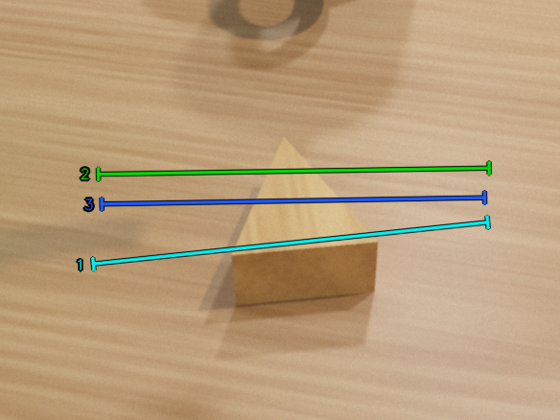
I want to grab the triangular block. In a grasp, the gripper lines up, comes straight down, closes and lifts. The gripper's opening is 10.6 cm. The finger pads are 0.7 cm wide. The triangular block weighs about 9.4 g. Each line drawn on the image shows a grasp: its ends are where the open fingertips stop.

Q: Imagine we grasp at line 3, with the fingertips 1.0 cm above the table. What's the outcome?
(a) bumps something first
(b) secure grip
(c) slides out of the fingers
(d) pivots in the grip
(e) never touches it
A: b
